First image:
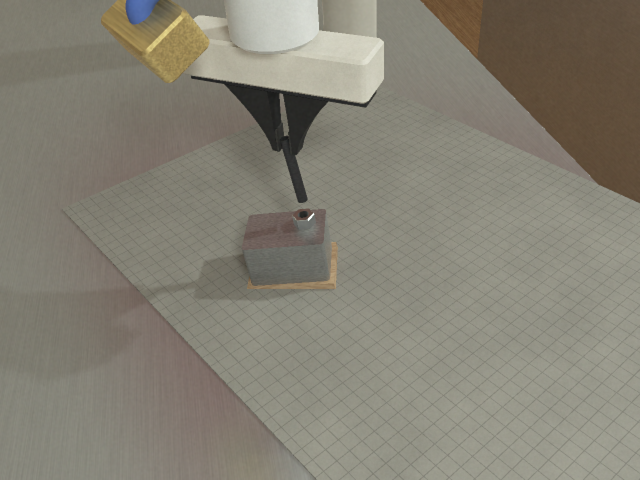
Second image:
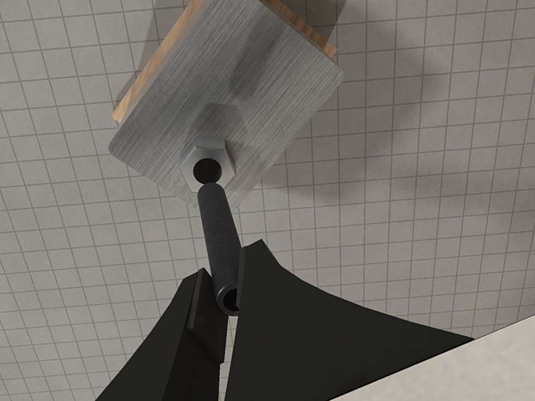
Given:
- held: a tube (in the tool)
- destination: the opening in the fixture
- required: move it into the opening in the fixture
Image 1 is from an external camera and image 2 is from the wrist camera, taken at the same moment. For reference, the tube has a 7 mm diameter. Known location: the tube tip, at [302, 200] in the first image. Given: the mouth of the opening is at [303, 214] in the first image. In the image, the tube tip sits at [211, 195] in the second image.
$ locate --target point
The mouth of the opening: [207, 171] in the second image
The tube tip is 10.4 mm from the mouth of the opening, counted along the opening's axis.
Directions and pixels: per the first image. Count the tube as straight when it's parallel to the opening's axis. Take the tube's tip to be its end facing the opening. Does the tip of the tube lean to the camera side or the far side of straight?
It leans to the camera side, by 4°.
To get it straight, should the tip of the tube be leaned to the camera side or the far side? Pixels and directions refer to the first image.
Lean it 4° to the far side.
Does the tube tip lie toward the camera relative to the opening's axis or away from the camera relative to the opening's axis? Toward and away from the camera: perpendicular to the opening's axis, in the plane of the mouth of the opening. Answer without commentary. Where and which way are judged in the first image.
away
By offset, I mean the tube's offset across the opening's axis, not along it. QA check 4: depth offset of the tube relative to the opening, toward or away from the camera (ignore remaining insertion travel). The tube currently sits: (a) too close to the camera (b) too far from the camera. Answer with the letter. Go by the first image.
b
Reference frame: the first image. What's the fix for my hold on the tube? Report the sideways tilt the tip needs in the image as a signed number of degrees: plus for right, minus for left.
-5°
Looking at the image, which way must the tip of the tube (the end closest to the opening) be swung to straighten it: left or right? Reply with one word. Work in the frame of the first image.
left
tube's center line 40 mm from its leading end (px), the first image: [287, 148]
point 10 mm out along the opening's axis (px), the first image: [300, 202]
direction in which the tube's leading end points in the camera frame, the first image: [0.23, 0.79, 0.57]
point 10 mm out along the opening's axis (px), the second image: [207, 186]
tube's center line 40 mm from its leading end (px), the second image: [230, 276]
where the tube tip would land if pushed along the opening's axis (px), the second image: [211, 179]
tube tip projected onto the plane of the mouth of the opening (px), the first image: [305, 212]
